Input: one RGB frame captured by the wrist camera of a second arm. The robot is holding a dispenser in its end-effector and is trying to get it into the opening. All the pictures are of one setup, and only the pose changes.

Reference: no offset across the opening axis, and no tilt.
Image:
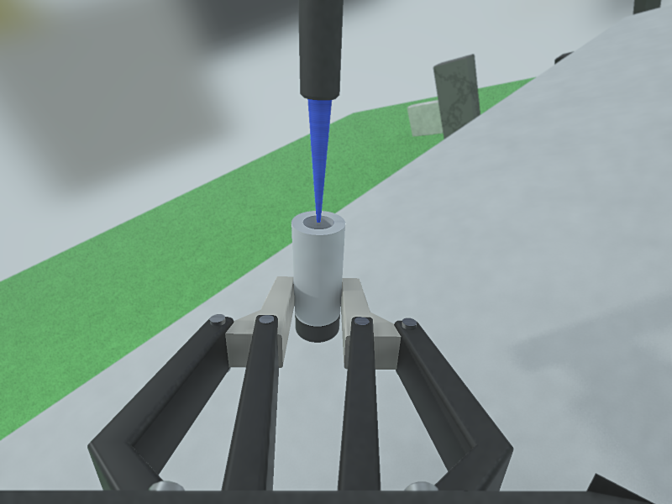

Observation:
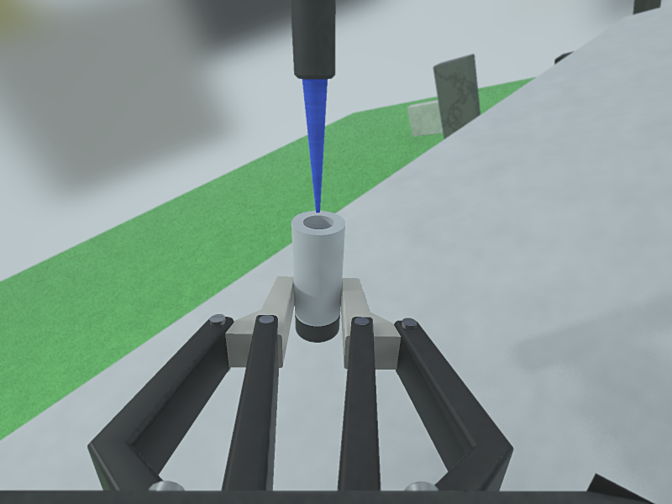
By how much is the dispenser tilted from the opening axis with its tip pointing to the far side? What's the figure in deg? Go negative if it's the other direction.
-2
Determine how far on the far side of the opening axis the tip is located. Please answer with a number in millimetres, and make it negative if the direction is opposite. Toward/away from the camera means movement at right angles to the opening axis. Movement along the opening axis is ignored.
-3.0
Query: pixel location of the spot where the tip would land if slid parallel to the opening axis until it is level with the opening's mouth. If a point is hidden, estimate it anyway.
[317, 225]
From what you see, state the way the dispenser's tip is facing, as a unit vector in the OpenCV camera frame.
[-0.01, 0.86, 0.50]

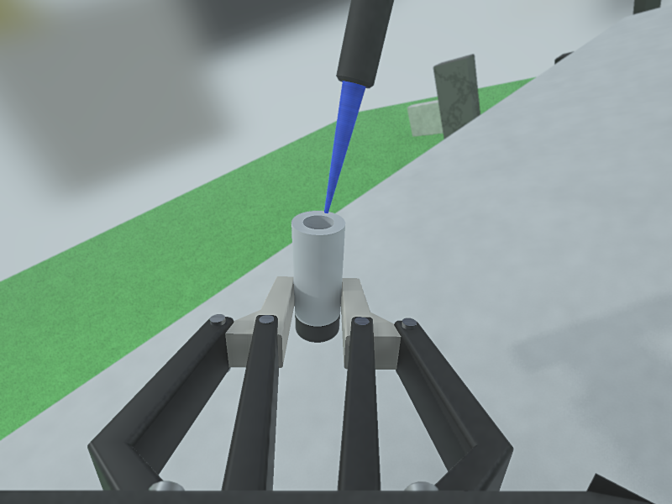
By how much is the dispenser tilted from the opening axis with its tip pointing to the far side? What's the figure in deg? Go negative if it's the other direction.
-10
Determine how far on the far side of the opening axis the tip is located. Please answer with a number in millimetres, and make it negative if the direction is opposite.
-2.8
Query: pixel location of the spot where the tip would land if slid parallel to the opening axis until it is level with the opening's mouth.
[325, 225]
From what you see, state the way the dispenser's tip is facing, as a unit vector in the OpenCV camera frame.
[-0.22, 0.90, 0.37]

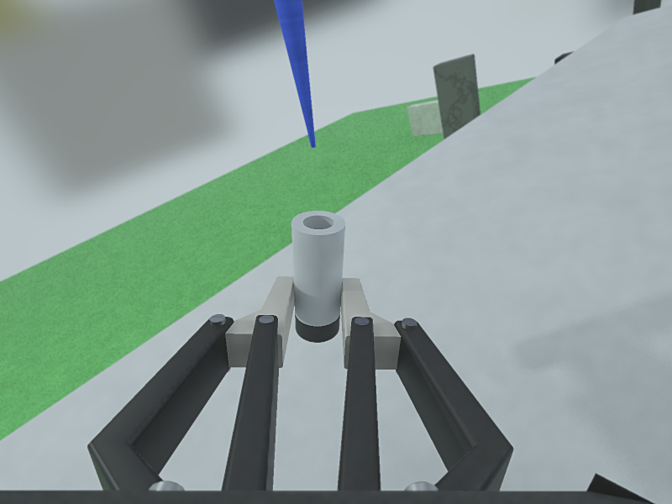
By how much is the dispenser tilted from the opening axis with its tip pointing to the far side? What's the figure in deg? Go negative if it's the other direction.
+6
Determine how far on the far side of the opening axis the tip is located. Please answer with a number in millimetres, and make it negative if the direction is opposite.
0.0
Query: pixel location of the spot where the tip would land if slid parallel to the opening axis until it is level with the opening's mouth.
[313, 222]
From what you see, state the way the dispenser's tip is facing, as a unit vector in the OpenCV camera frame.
[0.12, 0.77, 0.62]

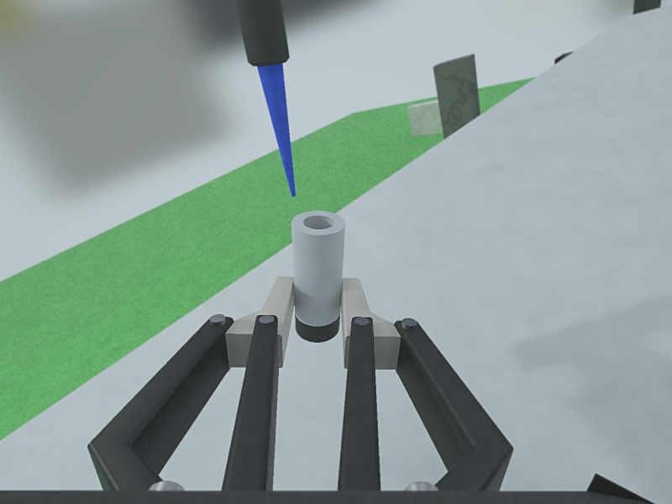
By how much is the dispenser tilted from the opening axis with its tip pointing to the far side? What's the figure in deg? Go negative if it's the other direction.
+3
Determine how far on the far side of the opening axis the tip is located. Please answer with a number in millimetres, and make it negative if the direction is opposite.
+2.9
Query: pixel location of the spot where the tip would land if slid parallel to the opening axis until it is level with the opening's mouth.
[294, 218]
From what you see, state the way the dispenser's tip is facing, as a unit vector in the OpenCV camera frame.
[0.09, 0.81, 0.58]

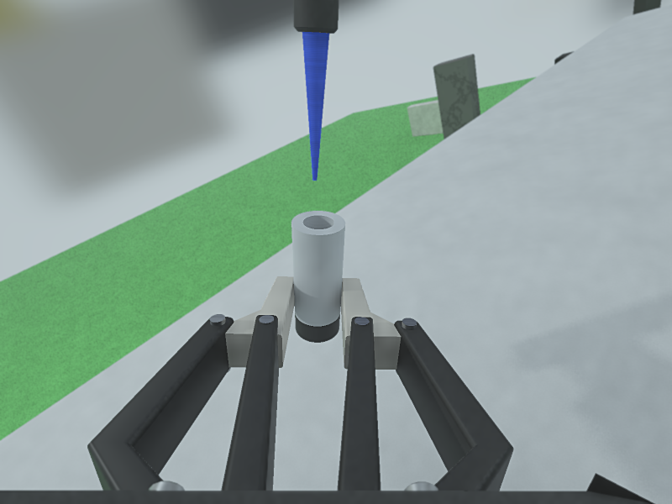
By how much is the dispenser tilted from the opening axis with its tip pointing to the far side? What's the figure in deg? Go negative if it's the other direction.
0
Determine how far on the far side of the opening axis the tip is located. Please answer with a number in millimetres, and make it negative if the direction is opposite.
-1.3
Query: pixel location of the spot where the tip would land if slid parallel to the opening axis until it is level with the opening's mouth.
[314, 223]
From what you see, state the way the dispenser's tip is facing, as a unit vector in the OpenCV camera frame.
[-0.05, 0.84, 0.54]

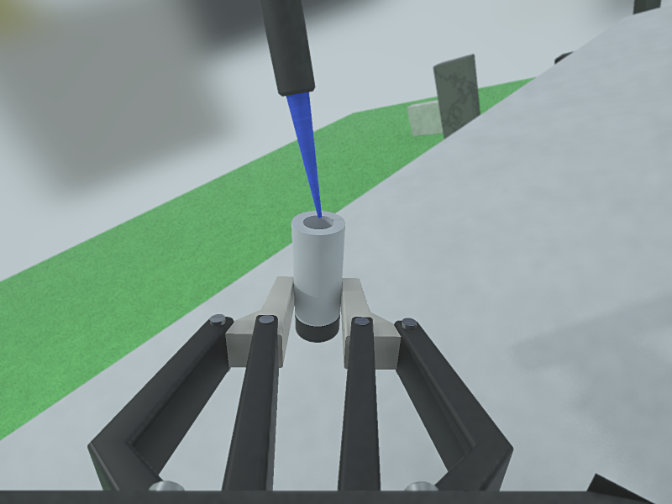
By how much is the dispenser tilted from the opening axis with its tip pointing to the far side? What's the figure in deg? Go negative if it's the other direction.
-7
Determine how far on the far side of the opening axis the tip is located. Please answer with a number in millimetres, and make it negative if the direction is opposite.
+1.5
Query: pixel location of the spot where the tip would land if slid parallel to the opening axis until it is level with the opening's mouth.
[319, 220]
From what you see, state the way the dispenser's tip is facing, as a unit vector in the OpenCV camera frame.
[0.15, 0.89, 0.43]

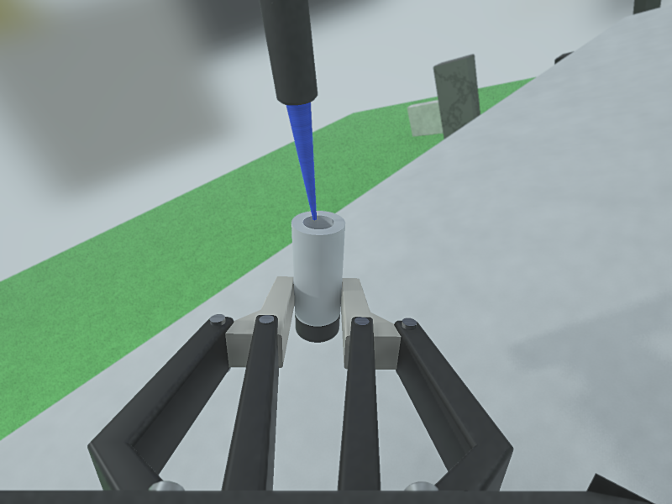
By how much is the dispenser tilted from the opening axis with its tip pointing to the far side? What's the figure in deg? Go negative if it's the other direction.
+8
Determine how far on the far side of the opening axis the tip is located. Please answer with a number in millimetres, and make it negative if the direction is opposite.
+1.2
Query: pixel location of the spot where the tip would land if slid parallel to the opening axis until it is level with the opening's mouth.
[314, 220]
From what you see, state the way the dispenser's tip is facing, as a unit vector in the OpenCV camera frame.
[0.07, 0.76, 0.65]
